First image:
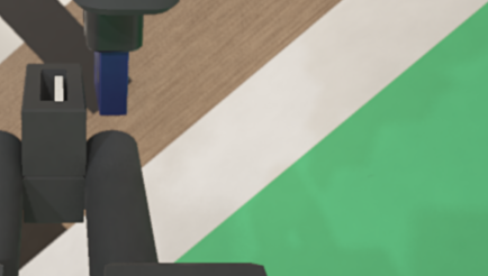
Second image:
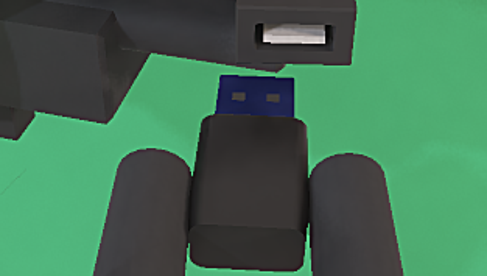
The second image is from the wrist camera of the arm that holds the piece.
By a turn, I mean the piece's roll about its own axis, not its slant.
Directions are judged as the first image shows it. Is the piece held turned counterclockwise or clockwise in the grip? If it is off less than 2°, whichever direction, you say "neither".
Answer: neither

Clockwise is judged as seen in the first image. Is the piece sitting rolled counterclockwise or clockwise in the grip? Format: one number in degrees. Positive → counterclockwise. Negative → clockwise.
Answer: 0
